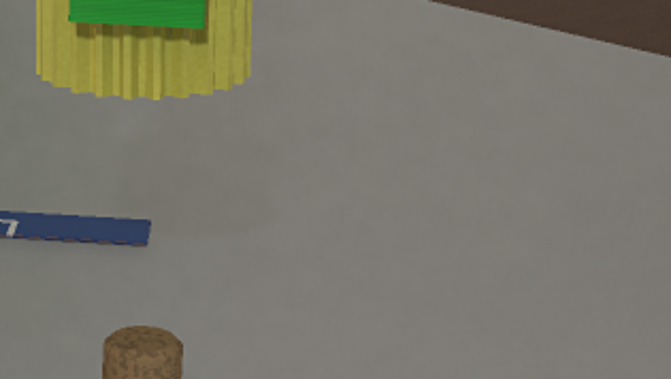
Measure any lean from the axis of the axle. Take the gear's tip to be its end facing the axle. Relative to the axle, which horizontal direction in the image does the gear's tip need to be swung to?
Left
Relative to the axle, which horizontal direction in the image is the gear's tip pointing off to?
Right
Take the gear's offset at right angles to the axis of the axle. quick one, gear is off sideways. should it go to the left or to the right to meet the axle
to the right
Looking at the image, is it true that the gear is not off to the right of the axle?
Yes
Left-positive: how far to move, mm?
-2.1 mm
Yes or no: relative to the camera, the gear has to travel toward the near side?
Yes
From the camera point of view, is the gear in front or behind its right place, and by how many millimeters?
Behind, 8.8 mm
